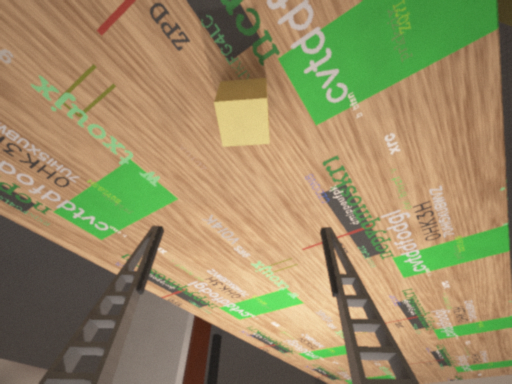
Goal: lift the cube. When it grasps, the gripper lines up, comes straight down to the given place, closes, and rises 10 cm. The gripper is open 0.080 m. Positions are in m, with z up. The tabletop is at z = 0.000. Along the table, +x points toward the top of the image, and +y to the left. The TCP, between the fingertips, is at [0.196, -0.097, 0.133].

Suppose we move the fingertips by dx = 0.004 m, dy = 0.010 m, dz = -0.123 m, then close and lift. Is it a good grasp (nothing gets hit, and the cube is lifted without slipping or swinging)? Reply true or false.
true

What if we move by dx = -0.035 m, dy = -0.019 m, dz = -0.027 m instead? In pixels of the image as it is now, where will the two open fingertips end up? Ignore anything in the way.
[214, 229] and [333, 230]

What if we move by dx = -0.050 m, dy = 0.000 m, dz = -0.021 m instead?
[188, 249] and [303, 251]

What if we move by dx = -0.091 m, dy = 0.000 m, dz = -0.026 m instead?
[198, 273] and [296, 274]

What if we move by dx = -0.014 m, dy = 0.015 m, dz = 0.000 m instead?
[141, 243] and [287, 245]

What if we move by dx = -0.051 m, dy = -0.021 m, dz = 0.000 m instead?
[214, 278] and [339, 280]

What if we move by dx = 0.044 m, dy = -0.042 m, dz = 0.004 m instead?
[241, 166] and [450, 167]

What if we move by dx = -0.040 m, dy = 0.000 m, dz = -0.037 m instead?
[190, 222] and [302, 223]
